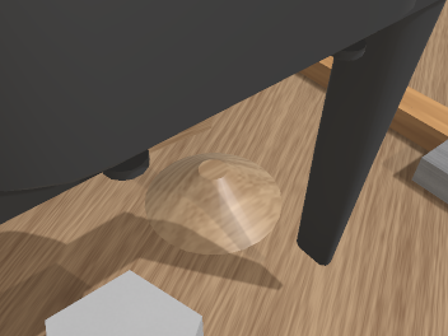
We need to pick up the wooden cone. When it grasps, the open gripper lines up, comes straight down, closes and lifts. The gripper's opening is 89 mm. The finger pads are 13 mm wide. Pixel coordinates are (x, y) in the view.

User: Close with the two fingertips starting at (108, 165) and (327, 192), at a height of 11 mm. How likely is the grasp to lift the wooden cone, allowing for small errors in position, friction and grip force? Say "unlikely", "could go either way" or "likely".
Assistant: unlikely
